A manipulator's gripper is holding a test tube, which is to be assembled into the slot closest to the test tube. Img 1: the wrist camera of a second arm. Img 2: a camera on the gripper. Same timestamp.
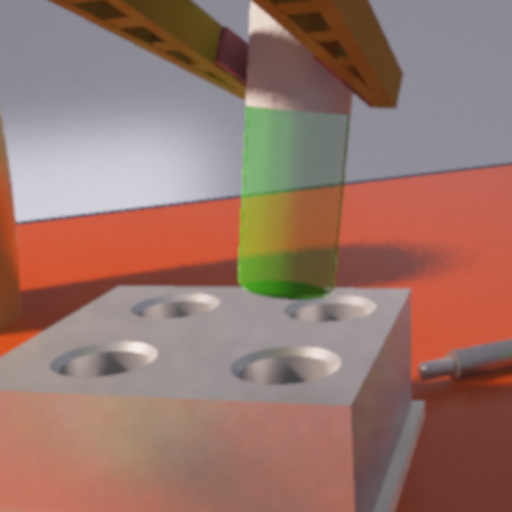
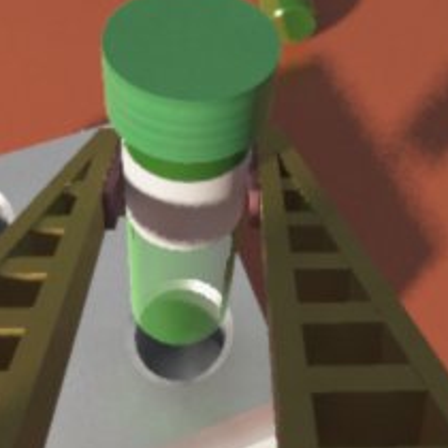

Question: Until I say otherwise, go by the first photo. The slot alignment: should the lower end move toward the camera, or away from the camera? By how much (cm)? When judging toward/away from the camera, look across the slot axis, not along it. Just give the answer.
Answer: away, 0.1 cm

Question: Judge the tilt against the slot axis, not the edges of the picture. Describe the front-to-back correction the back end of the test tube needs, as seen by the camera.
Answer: Leaning toward the camera

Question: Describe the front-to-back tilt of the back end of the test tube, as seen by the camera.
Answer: Leaning away from the camera

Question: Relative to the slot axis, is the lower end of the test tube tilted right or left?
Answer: left

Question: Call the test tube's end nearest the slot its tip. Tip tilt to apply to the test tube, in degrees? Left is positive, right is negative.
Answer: -8°
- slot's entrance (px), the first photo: (285, 364)
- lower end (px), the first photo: (286, 289)
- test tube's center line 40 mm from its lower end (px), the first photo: (302, 59)
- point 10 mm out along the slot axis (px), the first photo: (281, 316)
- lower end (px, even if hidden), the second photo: (180, 300)
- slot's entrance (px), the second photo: (179, 330)
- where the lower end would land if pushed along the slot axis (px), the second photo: (185, 328)
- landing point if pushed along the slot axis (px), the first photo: (291, 365)
